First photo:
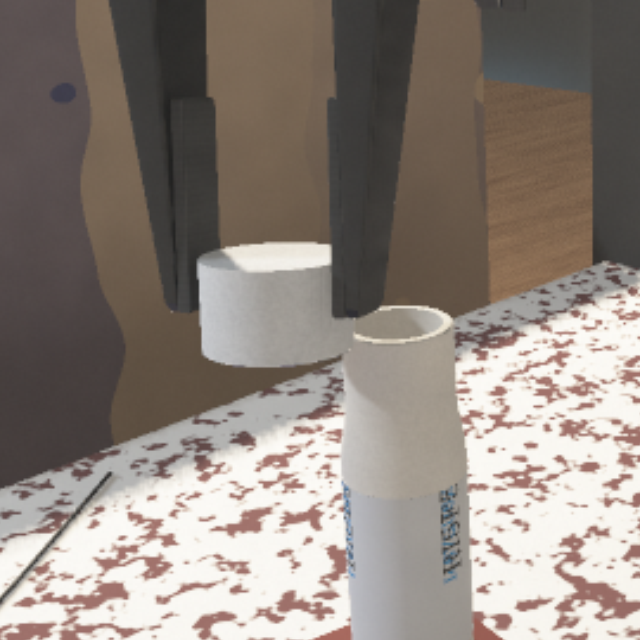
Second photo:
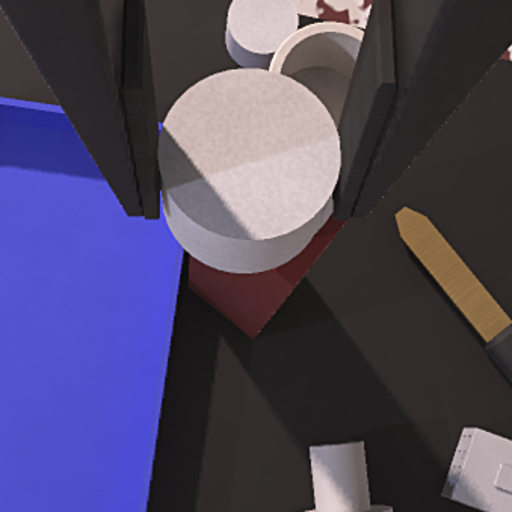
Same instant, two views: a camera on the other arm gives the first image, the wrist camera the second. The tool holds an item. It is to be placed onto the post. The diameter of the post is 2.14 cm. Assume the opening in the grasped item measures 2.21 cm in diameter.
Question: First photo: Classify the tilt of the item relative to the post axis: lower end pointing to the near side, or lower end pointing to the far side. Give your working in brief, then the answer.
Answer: If it were straight, the item would be seen about 70° from end-on
It's seen about 76° from end-on
Its top leans 76 - 70 = 6° to the far side, so its lower end points to the near side
Answer: near side
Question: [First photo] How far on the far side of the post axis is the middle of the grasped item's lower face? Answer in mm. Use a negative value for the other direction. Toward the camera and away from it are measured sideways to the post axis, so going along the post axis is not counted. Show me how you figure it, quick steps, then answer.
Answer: The first photo: lower end at [279, 347], post at [397, 323]
The second photo: lower end at [243, 195], post at [331, 82]
Let g be the gap along the axis, d the offset away from the first photo's camera, and s the offset to the right in the first photo
s ≈ -21.6 mm
In the first photo it looks -3.1 mm out along the axis: 0.94 g + 0.34 d + 0.02 s = -3.1
In the second photo it looks -6.0 mm across the axis (right is positive): -0.72 d + 0.69 s = -6.0
Solving: g = 1.6 mm, d = -12.4 mm
Answer: -12.4
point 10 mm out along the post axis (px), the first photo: [394, 273]
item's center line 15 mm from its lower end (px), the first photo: [275, 264]
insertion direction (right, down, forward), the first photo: [0.02, 0.96, 0.28]
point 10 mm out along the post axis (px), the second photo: [342, 56]
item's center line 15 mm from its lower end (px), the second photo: [248, 157]
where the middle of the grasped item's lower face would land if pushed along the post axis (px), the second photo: [242, 198]
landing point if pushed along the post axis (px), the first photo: [279, 355]
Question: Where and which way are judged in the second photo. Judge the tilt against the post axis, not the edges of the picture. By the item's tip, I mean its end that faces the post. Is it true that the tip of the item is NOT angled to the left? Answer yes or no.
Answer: yes
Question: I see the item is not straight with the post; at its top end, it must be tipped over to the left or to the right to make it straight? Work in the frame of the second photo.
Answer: It must be tipped to the right.
